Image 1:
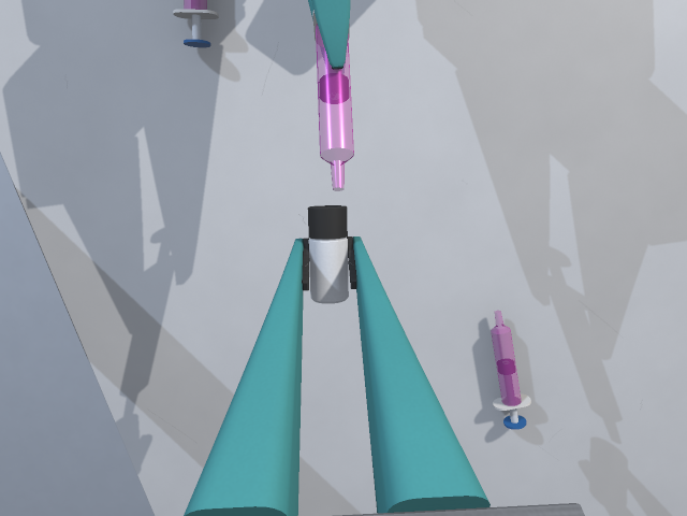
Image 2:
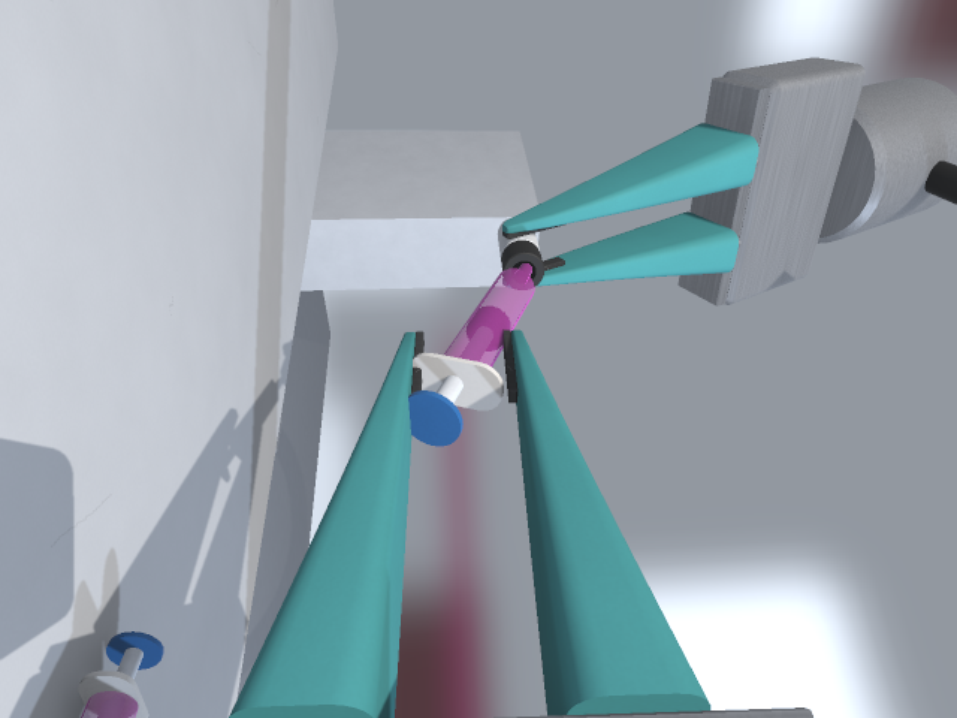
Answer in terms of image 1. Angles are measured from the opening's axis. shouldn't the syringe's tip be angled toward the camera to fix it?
no
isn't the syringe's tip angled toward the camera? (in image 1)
yes
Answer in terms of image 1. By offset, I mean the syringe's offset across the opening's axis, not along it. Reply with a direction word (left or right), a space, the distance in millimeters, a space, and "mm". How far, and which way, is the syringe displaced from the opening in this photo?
right 4.1 mm
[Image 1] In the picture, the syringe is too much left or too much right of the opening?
Too much right
